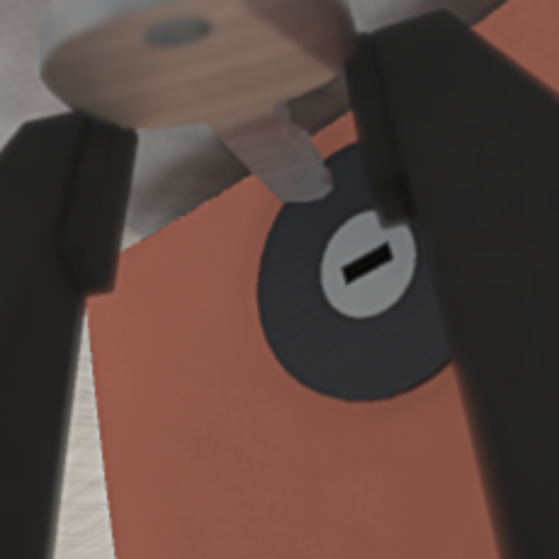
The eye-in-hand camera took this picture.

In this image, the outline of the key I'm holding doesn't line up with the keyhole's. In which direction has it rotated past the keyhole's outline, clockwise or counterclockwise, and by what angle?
Clockwise, 7°.

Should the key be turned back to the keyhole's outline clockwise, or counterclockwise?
counterclockwise

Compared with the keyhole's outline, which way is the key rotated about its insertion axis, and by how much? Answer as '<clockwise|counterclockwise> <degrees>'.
clockwise 7

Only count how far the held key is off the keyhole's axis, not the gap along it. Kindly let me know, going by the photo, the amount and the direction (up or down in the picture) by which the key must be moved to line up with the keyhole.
Down, 5.0 mm

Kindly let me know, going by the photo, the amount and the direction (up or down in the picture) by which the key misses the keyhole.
Up, 5.0 mm

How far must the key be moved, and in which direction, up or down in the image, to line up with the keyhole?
5.0 mm down

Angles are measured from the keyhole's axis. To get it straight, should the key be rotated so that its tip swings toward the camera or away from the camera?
Toward the camera

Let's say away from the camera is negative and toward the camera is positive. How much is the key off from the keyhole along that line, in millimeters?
-2.8 mm

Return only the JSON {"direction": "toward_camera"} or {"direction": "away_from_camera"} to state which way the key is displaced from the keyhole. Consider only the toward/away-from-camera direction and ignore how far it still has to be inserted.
{"direction": "away_from_camera"}

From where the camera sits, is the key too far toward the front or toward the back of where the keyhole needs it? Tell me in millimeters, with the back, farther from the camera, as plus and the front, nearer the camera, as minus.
+2.8 mm
